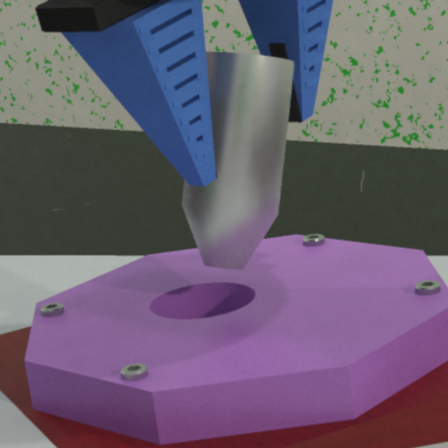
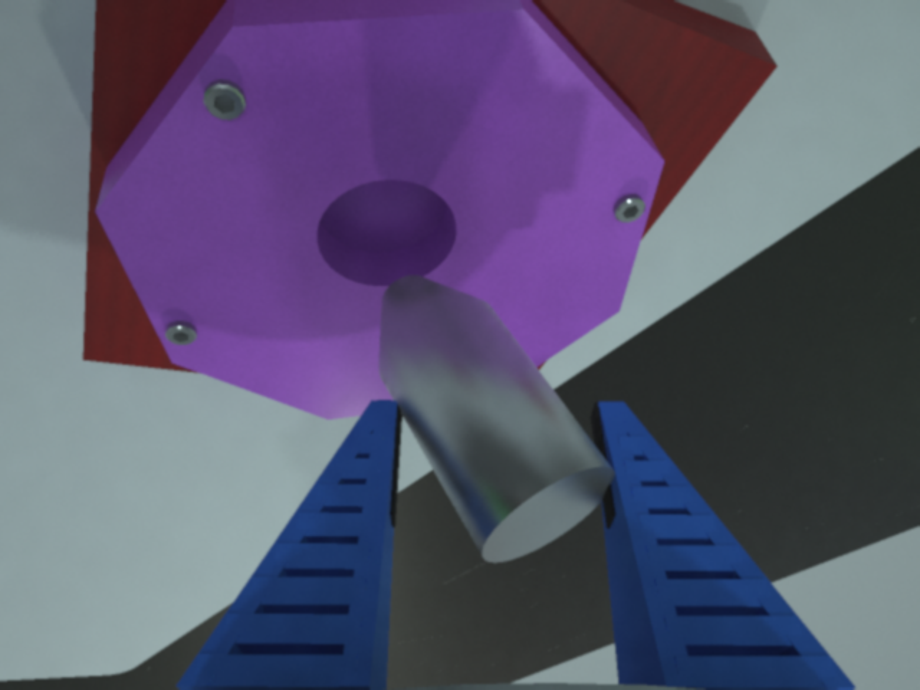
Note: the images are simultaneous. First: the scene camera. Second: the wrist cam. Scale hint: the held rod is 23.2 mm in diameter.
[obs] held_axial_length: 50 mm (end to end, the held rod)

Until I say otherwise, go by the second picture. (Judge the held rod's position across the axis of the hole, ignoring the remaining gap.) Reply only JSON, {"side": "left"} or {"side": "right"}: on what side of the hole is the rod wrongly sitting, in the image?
{"side": "right"}

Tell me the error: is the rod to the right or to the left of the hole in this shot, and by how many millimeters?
To the right, 2 millimeters

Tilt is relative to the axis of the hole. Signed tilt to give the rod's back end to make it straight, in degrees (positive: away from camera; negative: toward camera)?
-2°

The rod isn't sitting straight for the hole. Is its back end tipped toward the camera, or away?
Away

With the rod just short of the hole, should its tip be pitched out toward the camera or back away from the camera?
Back away from the camera

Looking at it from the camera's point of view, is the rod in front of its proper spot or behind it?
behind

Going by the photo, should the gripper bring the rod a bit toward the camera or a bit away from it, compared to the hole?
A bit toward the camera, 7 mm.

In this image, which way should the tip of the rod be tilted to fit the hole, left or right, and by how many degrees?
Right, 19 degrees

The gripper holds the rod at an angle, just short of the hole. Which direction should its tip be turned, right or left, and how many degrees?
Right, 19 degrees
